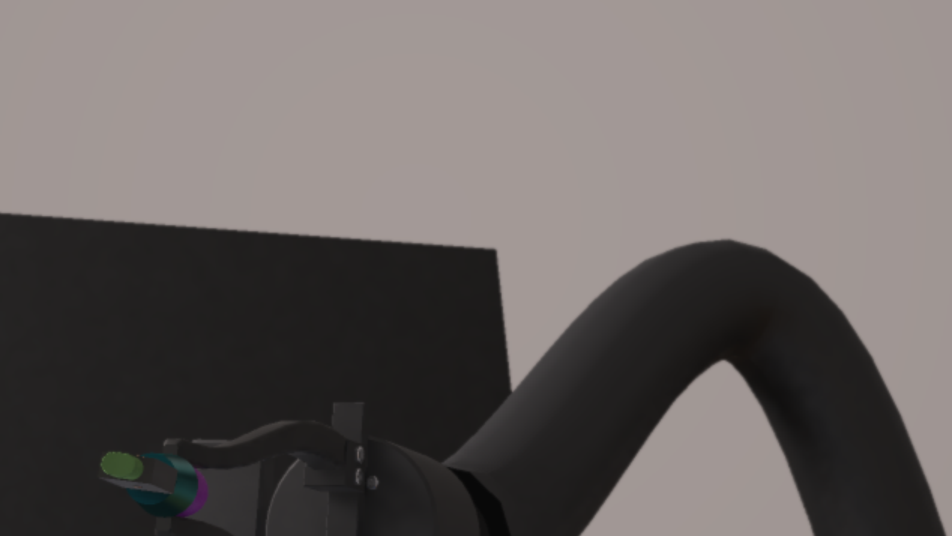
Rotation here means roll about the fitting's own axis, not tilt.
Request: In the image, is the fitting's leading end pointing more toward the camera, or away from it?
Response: Toward

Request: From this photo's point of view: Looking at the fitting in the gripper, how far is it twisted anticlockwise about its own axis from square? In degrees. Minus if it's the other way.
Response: -6
